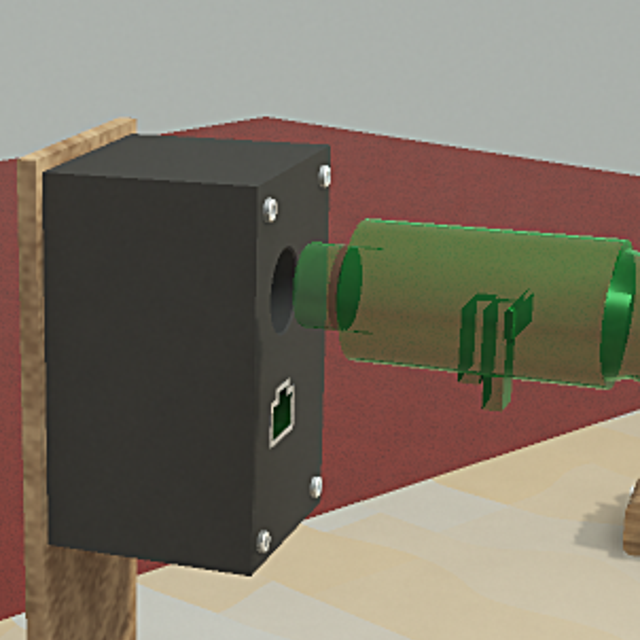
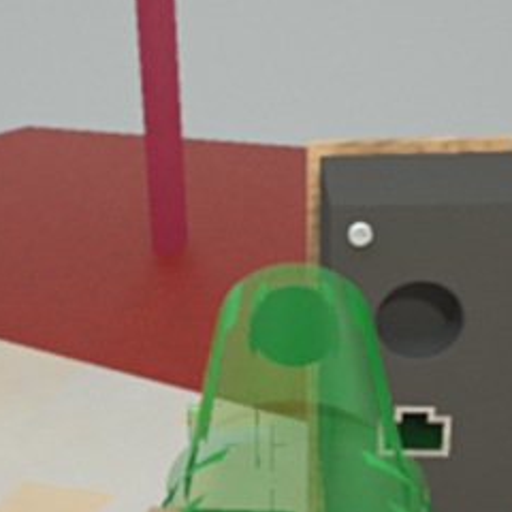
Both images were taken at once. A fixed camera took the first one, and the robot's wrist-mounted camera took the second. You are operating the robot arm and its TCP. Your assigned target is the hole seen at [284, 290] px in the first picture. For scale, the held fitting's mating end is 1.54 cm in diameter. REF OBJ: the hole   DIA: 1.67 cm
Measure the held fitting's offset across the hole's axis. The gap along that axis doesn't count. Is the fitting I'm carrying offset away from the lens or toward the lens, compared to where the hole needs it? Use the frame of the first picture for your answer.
It's offset toward the lens.
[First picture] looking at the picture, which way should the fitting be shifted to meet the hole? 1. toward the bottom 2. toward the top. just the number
1
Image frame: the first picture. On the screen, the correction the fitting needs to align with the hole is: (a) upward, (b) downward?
(b) downward
